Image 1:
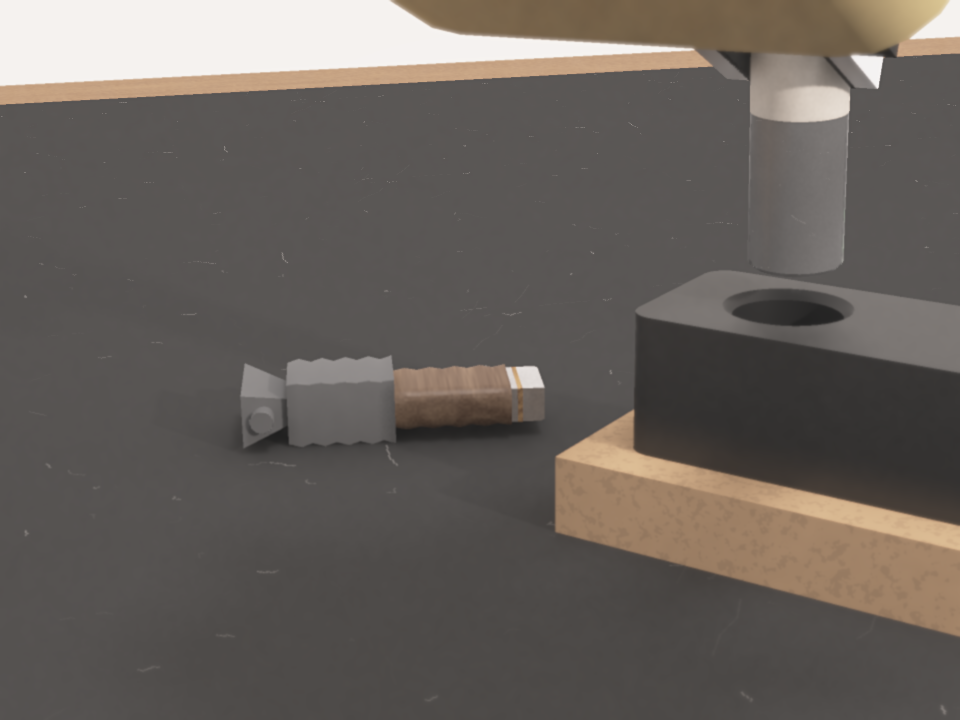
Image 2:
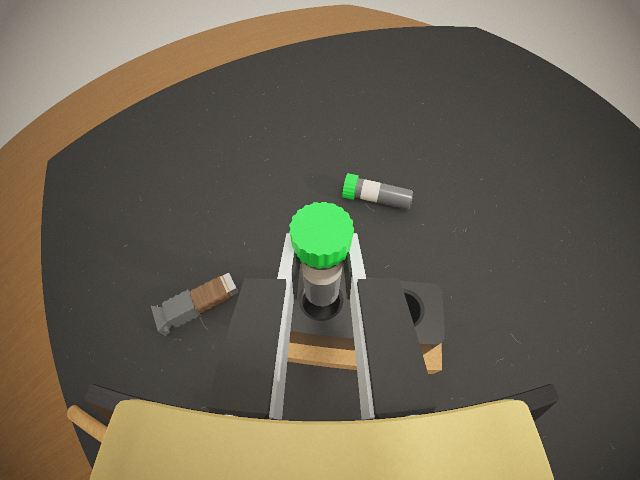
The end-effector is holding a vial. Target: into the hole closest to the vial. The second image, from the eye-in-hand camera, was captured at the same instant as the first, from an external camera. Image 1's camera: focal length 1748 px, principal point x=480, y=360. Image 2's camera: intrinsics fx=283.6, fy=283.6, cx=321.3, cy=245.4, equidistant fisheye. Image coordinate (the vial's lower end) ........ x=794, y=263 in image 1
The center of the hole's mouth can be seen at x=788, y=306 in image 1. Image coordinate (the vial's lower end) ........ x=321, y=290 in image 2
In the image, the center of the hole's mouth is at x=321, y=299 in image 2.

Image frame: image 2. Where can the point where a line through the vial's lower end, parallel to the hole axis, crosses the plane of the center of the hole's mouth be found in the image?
x=321, y=296
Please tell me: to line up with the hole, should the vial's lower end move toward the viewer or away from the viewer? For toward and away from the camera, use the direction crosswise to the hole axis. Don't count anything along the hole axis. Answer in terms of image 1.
toward
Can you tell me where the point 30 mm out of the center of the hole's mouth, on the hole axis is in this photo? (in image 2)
x=321, y=277
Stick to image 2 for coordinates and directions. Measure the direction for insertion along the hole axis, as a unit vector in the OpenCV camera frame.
[0.00, 0.55, 0.83]
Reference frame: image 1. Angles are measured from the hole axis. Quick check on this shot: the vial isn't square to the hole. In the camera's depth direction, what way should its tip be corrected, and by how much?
Toward the camera, 3°
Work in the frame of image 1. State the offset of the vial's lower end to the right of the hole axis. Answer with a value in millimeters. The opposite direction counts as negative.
1.0
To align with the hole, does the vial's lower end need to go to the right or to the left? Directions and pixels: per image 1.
left
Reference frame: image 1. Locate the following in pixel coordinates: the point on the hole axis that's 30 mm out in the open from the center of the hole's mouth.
x=794, y=166
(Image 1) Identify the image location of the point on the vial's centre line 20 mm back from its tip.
x=797, y=171
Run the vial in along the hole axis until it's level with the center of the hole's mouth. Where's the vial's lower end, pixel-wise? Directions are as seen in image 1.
x=793, y=304
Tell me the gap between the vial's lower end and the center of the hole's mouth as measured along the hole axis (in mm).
9.0
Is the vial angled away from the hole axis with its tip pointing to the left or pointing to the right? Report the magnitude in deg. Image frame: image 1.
1° right
